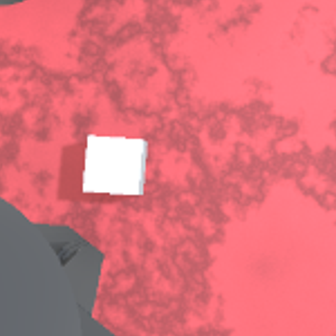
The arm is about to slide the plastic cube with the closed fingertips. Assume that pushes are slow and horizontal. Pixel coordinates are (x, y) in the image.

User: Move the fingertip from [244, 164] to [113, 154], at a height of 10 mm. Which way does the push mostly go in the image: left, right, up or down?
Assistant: left

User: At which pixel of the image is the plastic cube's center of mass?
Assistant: [116, 165]

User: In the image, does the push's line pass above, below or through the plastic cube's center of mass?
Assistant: Above it

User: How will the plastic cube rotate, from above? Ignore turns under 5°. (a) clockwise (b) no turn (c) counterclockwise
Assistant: c
